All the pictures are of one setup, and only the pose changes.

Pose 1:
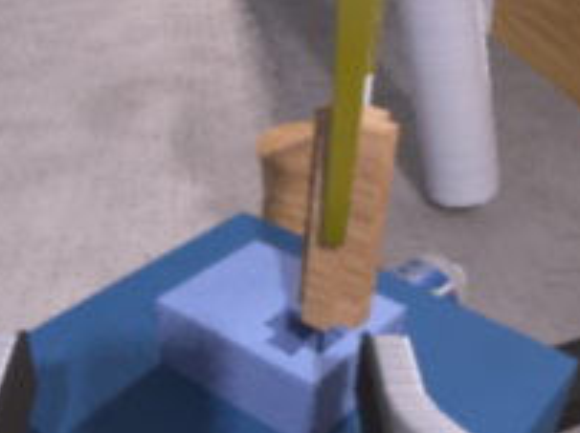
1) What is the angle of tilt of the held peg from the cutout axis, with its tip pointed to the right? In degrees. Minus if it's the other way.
-2
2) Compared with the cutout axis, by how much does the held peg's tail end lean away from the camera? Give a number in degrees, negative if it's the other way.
1
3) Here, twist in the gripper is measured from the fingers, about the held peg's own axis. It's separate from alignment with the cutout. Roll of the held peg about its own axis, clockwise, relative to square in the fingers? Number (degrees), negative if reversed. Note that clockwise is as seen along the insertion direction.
26
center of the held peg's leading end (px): (333, 312)
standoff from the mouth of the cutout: 11.6 mm

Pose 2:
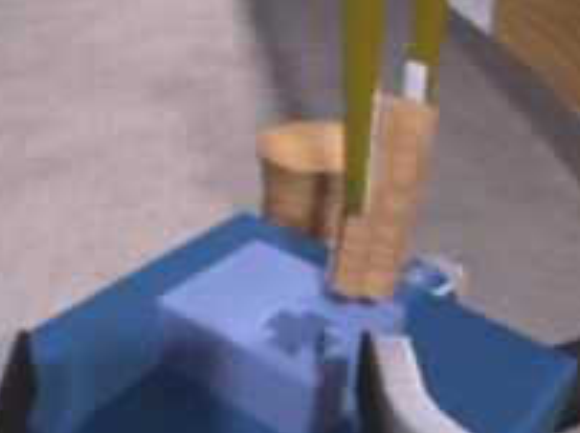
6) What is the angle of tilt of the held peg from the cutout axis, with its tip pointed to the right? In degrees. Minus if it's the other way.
-8
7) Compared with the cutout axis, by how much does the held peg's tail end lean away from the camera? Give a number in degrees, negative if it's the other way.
12
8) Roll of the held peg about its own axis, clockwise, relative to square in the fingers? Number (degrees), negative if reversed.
0
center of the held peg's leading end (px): (358, 288)
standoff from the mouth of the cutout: 8.7 mm

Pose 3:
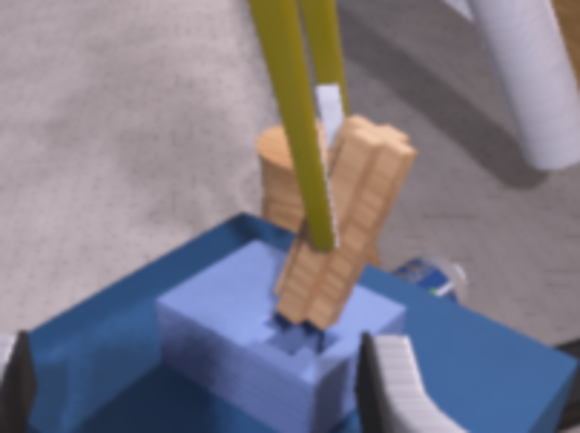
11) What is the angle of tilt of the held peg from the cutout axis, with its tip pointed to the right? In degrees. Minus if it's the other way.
-17
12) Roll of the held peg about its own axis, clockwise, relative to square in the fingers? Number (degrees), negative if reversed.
24
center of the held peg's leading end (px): (304, 308)
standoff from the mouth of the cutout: 6.6 mm

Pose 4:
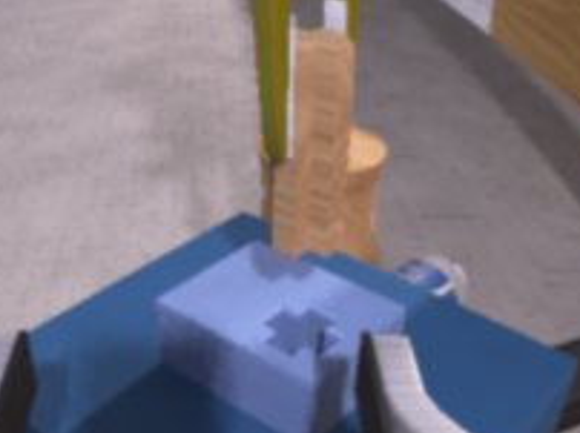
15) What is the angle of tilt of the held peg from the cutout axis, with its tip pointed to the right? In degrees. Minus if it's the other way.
0
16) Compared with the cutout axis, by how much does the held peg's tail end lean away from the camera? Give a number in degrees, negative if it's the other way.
0
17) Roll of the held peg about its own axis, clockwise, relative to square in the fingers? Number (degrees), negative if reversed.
0
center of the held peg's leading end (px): (305, 241)
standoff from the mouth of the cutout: 27.5 mm

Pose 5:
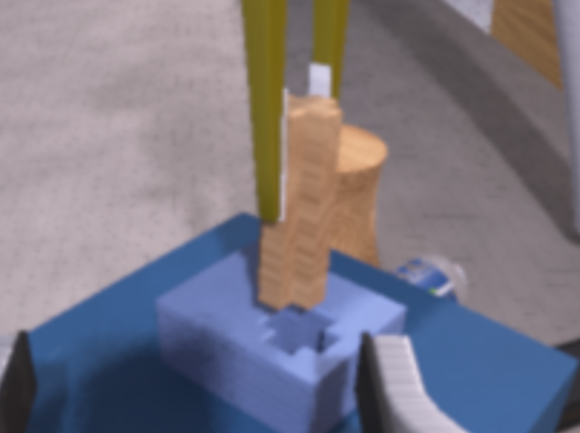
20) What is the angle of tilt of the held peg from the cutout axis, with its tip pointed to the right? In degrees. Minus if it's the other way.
-2
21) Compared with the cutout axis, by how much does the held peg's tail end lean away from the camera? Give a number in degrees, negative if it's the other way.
2
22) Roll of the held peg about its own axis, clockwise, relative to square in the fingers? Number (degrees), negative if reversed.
8
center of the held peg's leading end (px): (290, 293)
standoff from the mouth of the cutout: 9.5 mm

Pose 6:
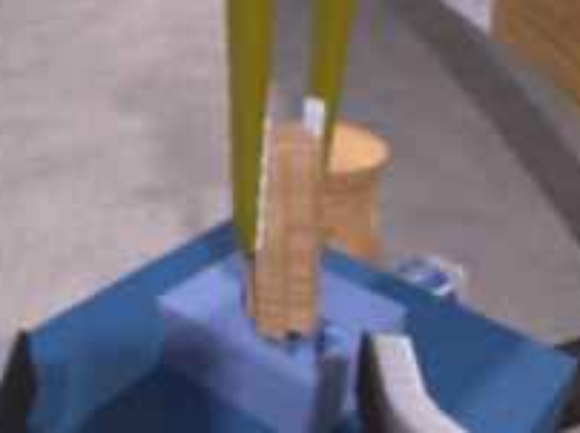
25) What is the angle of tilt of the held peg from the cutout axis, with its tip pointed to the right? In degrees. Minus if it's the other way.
2
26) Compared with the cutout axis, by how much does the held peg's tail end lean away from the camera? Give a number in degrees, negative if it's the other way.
1
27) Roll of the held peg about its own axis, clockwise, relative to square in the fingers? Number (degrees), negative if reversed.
-14
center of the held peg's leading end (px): (283, 321)
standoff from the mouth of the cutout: 2.5 mm
